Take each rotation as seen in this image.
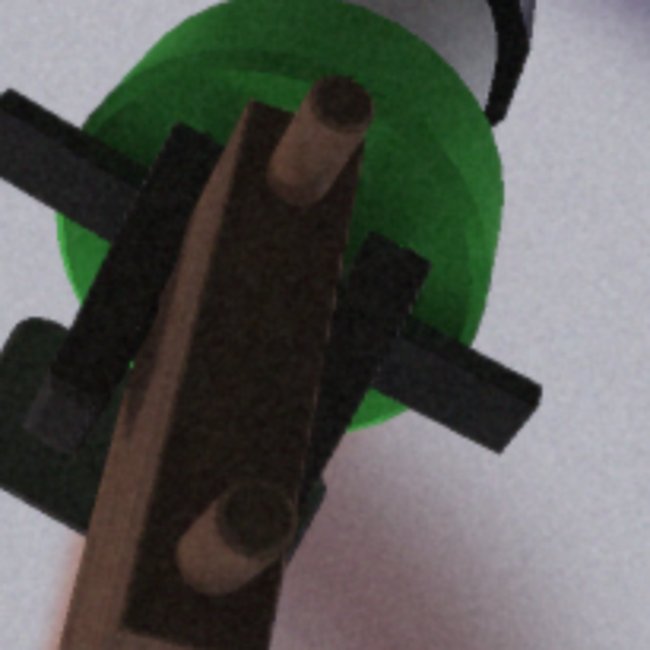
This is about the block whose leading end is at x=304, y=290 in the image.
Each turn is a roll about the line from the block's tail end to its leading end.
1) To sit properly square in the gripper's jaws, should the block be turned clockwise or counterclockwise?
Clockwise

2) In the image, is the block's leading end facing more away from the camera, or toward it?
Toward
